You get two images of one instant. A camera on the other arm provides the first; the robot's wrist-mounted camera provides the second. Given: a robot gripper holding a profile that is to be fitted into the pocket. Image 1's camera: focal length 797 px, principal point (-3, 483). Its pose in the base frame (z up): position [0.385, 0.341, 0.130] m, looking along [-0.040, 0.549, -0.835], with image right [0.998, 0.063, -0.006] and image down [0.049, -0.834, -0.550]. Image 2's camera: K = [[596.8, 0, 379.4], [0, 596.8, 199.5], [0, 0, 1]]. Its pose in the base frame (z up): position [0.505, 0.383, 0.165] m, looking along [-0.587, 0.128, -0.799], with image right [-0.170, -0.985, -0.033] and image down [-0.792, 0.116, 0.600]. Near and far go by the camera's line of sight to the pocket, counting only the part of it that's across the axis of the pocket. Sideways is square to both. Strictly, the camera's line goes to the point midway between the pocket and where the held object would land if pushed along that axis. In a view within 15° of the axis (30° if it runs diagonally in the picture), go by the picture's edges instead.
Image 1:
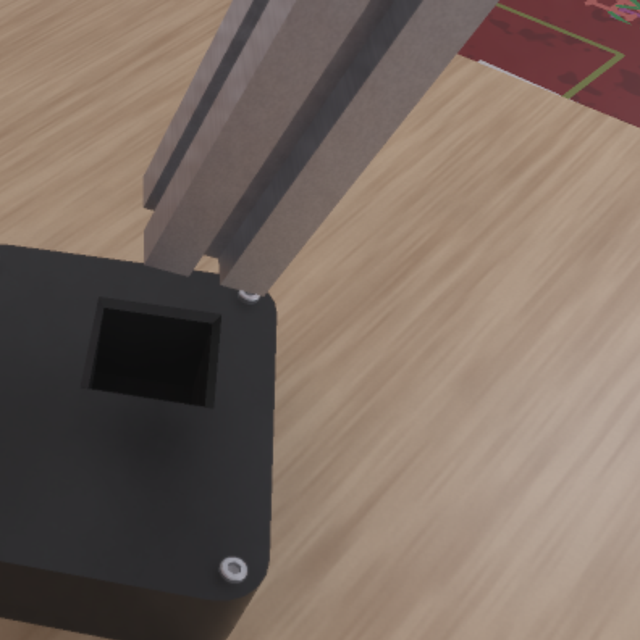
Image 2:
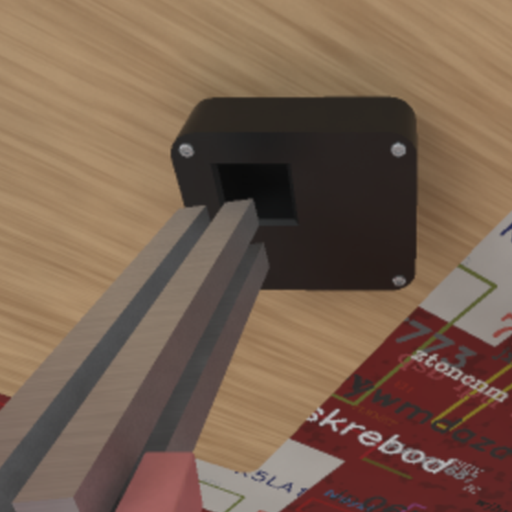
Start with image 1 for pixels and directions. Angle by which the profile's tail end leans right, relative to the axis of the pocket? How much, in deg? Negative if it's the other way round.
15

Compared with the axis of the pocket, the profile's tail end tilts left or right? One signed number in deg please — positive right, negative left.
15

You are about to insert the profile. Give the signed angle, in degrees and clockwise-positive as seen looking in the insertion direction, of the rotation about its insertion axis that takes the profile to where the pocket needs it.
+8°

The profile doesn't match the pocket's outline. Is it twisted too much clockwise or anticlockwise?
anticlockwise

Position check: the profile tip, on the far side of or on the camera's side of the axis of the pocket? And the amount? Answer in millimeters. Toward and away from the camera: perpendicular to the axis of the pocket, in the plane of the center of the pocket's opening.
3.3 mm to the far side

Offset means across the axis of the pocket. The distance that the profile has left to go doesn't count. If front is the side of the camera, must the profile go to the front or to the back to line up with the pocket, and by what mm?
To the front, 3.3 mm.
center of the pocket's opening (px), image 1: (153, 349)
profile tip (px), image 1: (201, 235)
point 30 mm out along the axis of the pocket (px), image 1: (184, 213)
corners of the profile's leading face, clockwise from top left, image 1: (142, 177), (253, 208), (263, 296), (143, 264)
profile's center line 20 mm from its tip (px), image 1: (269, 129)
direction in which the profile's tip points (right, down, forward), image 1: [-0.25, 0.47, 0.85]
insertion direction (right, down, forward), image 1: [0.01, 0.55, 0.83]
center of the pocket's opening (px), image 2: (256, 195)
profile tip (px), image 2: (224, 238)
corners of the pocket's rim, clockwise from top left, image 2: (215, 166), (286, 166), (294, 222), (228, 222)
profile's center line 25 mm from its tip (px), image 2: (195, 285)
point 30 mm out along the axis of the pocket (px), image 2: (233, 263)
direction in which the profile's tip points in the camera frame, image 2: [0.02, -0.37, 0.93]
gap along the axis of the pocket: 24.1 mm
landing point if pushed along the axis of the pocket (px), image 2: (244, 185)
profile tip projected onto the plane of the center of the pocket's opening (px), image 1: (174, 340)

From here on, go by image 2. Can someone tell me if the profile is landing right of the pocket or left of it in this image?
It's landing left of it.

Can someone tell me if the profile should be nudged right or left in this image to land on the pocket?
It should be nudged right.
